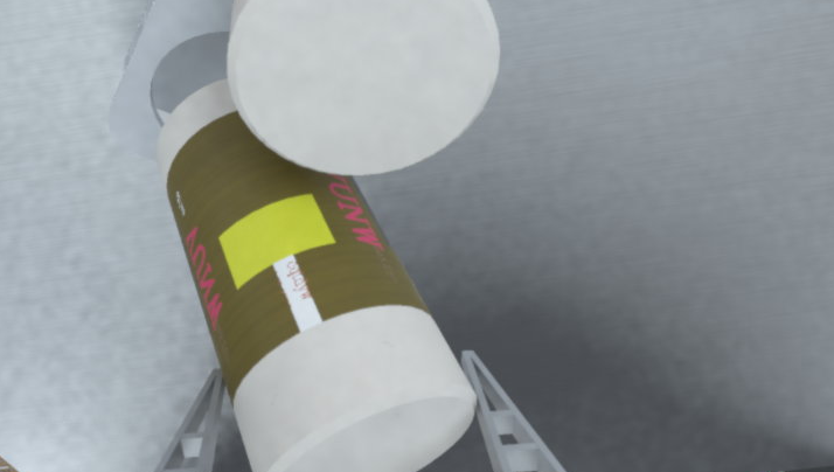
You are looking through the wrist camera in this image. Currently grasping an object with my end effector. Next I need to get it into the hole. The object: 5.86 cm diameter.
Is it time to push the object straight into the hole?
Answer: Not yet. Swing the object's rear end 19° to the left, pivoting on its leading end. Move the object 3.1 mm to the left. Then slide it straight in.
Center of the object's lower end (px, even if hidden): (238, 140)
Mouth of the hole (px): (233, 103)
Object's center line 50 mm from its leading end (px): (282, 242)
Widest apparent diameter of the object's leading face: 153 px
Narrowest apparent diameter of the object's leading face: 112 px
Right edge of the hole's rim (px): (312, 113)
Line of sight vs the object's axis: 43°
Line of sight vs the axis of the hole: 36°
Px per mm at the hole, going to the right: 2.7
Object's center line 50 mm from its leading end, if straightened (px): (229, 244)
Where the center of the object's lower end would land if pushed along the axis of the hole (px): (241, 103)
